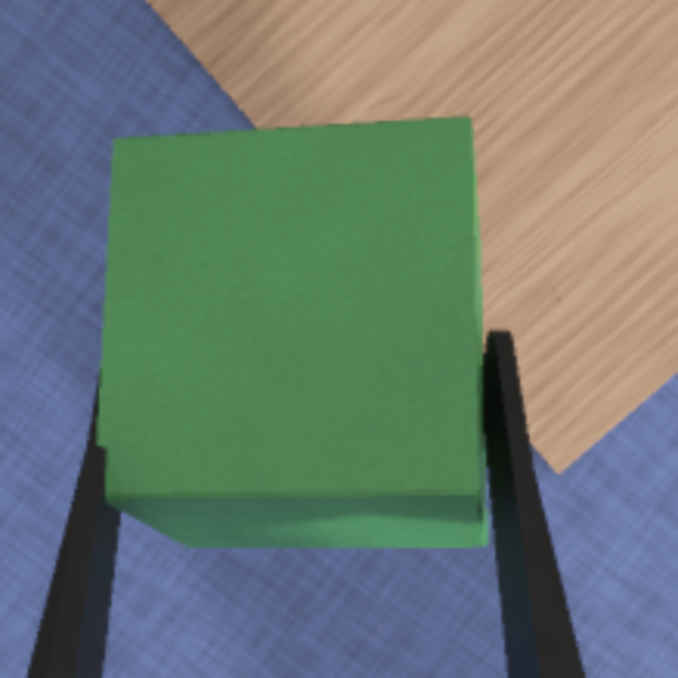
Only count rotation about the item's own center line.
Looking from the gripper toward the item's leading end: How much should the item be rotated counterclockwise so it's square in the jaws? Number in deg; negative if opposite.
-10

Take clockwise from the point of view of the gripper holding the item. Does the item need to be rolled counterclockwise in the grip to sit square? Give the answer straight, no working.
No

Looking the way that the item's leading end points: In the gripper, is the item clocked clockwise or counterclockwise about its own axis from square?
Counterclockwise
